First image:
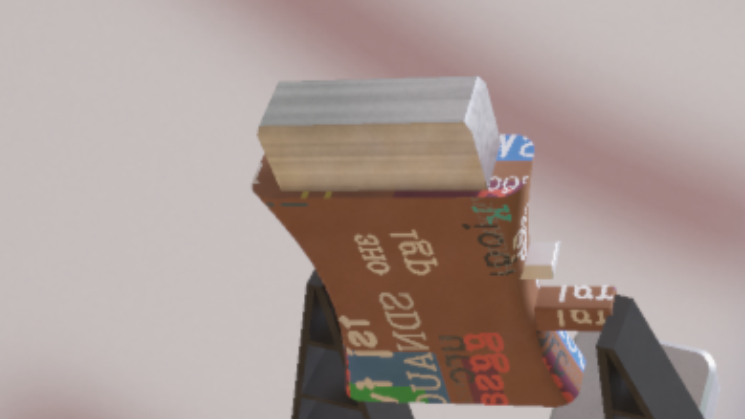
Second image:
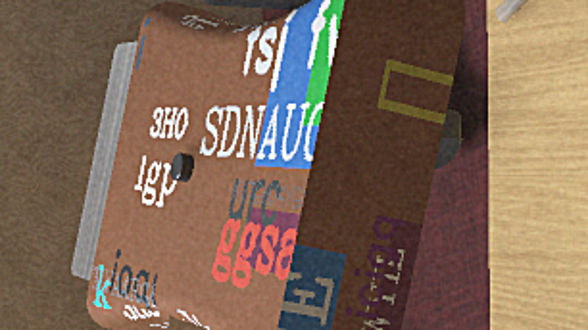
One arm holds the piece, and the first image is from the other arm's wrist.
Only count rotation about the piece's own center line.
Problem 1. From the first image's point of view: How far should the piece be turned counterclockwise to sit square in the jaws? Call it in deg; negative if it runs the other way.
-10

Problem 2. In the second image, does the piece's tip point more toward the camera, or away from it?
away

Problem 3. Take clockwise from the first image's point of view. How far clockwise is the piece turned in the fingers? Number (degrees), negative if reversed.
-10

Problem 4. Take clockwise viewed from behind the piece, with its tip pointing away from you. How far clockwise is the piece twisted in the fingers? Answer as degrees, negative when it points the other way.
10
